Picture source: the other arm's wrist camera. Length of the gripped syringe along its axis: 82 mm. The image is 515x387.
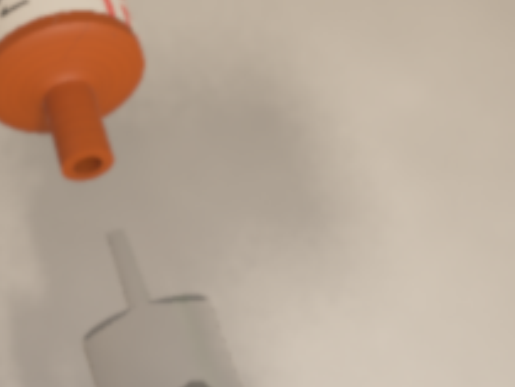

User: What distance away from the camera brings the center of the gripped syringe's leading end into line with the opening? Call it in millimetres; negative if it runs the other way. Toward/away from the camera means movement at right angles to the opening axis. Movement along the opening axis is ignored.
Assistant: -9
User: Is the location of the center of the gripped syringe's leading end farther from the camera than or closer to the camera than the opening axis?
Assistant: Farther
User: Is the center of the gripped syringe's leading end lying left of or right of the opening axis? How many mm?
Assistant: 1 mm right
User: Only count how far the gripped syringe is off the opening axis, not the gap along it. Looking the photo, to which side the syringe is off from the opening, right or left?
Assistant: Right
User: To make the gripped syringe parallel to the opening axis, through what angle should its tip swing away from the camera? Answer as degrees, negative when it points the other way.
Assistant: +5
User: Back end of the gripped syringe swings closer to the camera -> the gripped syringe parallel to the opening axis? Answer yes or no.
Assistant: Yes
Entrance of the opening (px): (87, 165)
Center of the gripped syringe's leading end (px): (115, 233)
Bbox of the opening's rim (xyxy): [73, 156, 102, 174]
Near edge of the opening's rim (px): (85, 157)
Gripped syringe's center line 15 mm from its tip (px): (141, 308)
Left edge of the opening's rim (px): (73, 169)
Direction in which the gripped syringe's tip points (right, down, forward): [-0.27, -0.85, 0.45]
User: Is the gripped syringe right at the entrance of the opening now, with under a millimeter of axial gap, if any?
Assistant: No
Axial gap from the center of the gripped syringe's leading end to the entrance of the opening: 10 mm
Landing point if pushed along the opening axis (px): (102, 187)
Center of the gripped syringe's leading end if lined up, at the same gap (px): (101, 213)
